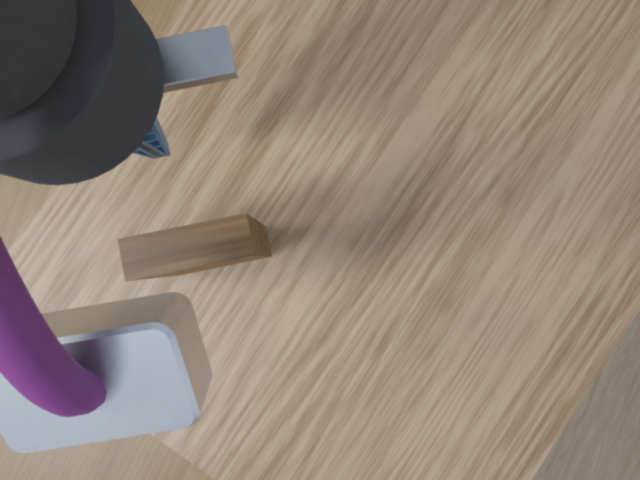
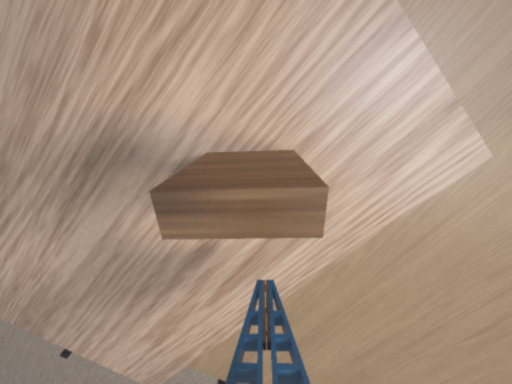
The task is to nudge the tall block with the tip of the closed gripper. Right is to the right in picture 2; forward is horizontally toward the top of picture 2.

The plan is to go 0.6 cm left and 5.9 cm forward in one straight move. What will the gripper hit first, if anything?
The tall block
